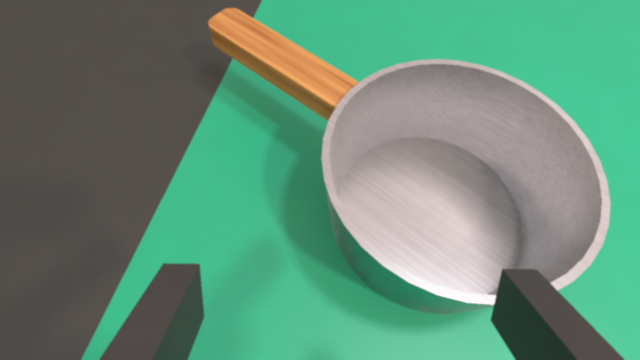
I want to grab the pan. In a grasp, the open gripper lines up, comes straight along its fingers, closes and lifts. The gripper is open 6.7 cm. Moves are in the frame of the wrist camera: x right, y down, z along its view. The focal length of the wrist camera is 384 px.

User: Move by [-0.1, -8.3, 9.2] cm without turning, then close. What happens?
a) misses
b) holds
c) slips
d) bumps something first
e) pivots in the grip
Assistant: a
